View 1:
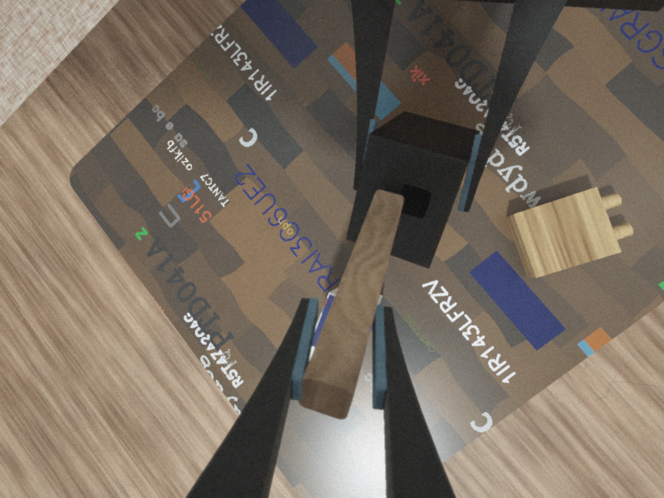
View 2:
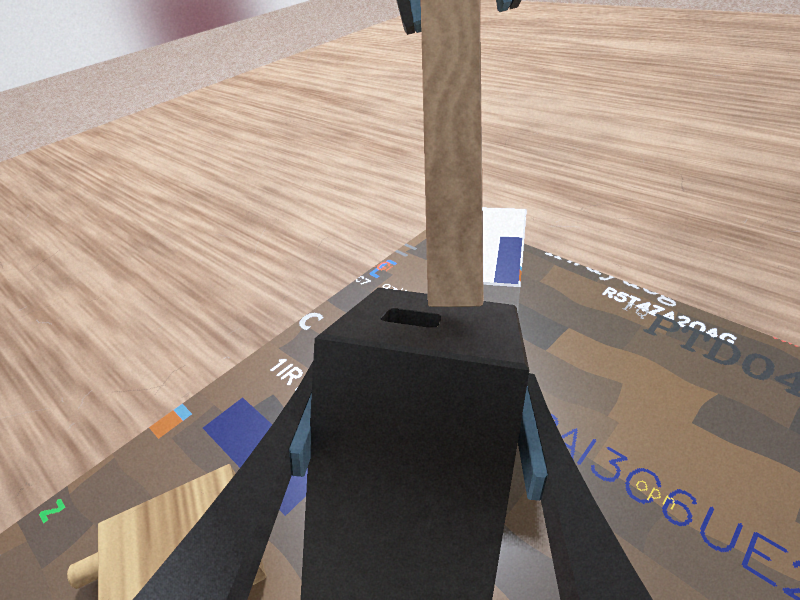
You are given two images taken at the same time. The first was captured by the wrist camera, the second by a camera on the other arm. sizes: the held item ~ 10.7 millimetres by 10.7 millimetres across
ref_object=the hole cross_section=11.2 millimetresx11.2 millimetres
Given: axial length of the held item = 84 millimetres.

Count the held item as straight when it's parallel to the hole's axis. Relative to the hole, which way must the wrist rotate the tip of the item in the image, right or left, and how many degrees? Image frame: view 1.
Right, 7 degrees
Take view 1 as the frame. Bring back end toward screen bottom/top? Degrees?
Toward screen top, 7°
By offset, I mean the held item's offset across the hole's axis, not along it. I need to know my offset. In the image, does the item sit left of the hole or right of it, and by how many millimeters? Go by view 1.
Left of it, 8.8 mm
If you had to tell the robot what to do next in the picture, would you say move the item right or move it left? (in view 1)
I'd say move it right.
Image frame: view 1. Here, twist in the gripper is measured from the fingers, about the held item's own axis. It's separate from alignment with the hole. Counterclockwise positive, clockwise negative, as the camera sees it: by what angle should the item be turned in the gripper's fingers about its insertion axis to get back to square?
6°
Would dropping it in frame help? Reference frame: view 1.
No
